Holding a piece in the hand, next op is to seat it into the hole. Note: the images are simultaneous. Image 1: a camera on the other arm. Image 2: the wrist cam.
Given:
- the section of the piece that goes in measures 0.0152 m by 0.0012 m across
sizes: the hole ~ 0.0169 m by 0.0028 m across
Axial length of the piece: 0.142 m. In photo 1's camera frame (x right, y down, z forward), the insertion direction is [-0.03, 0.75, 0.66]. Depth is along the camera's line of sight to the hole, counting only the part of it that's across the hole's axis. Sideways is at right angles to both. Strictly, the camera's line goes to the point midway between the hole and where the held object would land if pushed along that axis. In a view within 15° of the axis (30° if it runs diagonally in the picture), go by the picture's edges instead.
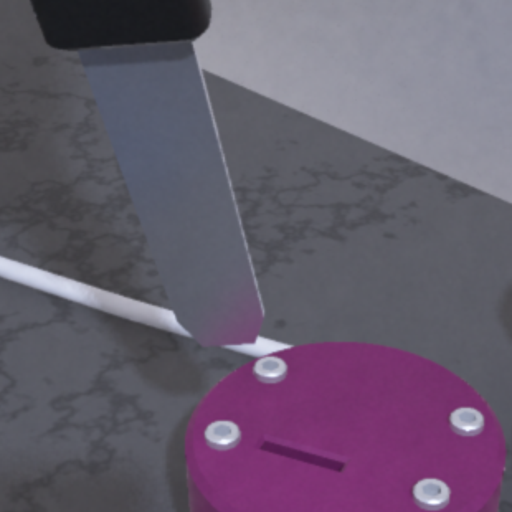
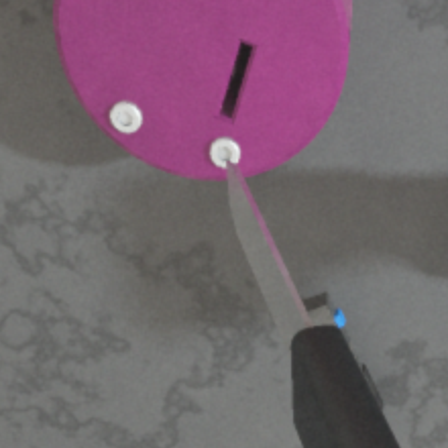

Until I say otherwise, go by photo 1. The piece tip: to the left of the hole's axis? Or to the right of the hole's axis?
Left
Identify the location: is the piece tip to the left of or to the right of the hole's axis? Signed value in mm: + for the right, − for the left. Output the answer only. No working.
-13.0
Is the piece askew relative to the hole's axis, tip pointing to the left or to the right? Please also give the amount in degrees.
Right, 8 degrees
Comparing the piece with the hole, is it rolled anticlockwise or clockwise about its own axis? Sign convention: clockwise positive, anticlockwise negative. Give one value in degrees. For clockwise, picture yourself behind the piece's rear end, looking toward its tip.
-20
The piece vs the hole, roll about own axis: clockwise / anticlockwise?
Anticlockwise
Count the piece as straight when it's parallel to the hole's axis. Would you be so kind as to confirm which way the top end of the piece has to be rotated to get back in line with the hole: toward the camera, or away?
Away
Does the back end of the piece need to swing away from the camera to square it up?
Yes
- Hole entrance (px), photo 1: [302, 452]
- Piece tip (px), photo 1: [229, 344]
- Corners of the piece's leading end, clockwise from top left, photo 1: [203, 344], [255, 341], [255, 344], [202, 346]
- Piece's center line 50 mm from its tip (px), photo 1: [163, 136]
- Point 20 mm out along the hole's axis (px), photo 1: [302, 370]
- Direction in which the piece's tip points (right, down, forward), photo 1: [0.10, 0.52, 0.85]
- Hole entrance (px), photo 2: [235, 82]
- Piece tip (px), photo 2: [229, 181]
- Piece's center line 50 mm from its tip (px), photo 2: [288, 313]
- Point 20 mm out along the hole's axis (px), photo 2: [224, 110]
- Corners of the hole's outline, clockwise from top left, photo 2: [240, 42], [252, 47], [230, 119], [218, 115]
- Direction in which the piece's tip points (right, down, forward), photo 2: [-0.33, -0.63, 0.71]
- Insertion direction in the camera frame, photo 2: [-0.03, -0.56, 0.83]
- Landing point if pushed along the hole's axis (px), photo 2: [241, 140]
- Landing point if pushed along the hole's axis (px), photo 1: [234, 452]
